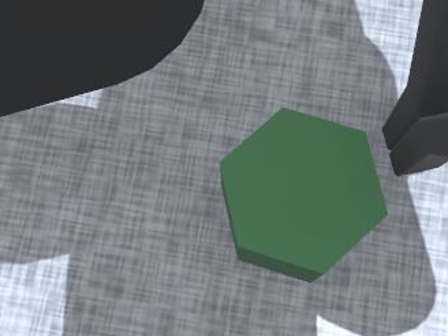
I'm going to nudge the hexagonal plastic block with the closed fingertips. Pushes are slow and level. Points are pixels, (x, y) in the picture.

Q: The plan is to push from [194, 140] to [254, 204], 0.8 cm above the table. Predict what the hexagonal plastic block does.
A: It slides, and turns counterclockwise by about 25° (seen from above).
